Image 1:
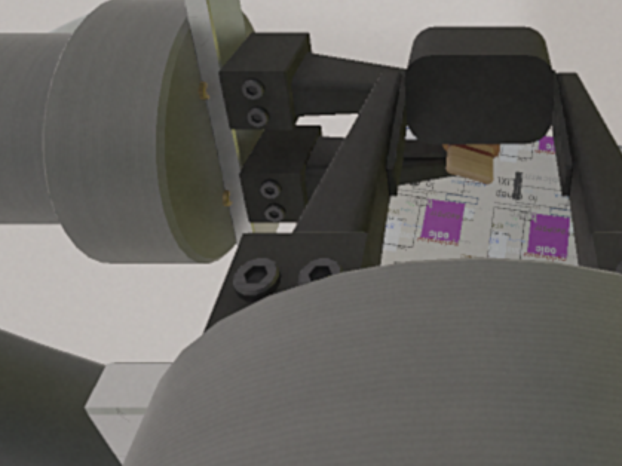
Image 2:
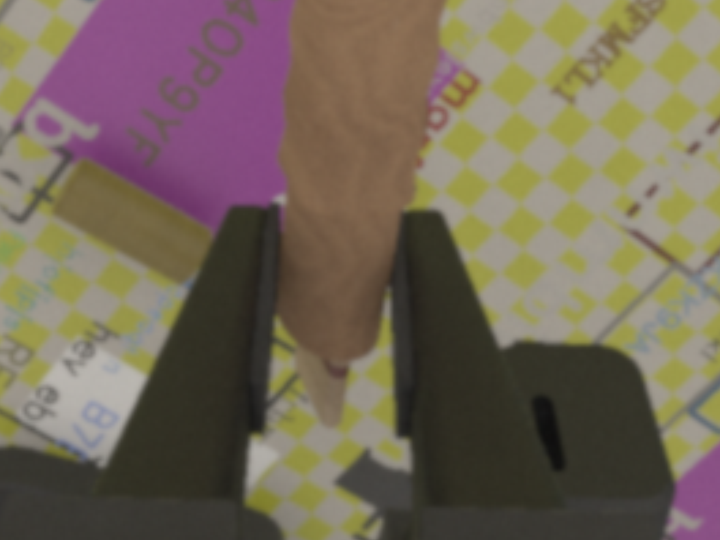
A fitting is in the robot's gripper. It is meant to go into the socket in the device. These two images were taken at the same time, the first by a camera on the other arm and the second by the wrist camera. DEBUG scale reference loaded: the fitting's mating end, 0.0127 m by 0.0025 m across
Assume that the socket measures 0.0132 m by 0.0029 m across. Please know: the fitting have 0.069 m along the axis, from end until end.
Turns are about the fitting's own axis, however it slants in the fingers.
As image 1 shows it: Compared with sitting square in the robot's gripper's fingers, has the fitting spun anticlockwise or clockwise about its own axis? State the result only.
Clockwise
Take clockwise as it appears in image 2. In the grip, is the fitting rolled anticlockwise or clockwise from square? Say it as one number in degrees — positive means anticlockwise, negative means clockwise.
21
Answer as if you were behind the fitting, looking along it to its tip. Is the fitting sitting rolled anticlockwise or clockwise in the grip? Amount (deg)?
21° anticlockwise
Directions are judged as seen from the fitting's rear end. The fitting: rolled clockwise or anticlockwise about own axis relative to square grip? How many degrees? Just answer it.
21° anticlockwise
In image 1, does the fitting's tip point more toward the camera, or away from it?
Toward
